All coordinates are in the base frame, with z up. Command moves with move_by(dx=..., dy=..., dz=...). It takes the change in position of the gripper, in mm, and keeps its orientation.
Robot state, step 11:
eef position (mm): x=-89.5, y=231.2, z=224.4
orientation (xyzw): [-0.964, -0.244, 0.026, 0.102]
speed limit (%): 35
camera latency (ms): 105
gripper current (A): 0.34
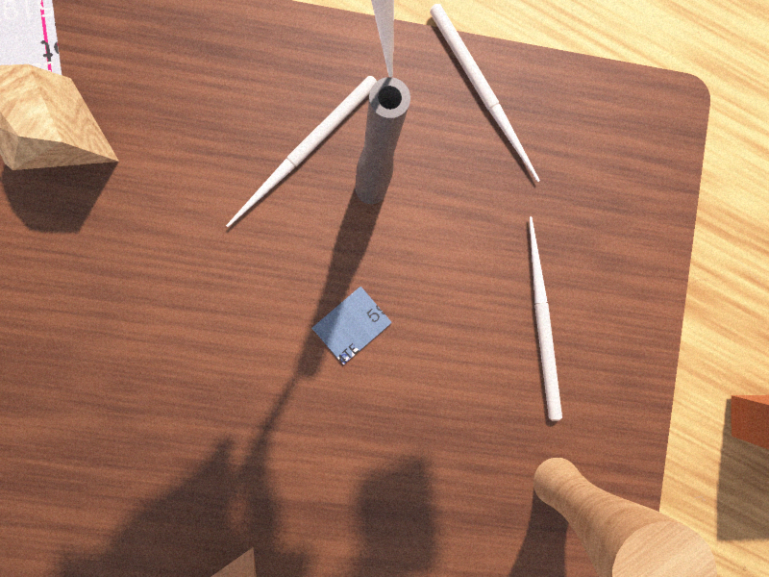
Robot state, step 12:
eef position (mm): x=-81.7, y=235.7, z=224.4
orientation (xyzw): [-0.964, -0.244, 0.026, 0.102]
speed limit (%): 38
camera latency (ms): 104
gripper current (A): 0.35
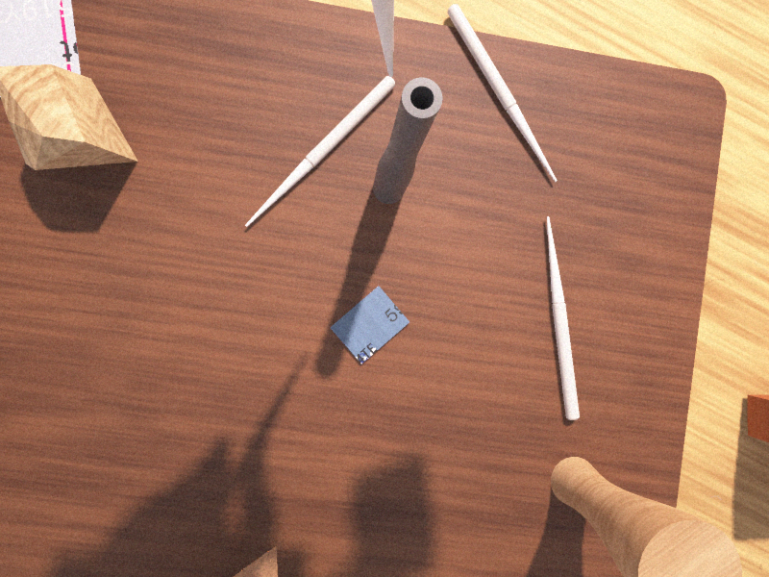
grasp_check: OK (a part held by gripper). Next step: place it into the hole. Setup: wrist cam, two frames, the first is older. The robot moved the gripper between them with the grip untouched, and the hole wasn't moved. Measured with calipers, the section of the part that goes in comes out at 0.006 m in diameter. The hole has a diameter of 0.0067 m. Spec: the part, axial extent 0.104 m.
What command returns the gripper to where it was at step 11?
move_by(dx=-7.8, dy=-4.5, dz=0.0)
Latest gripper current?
0.35 A
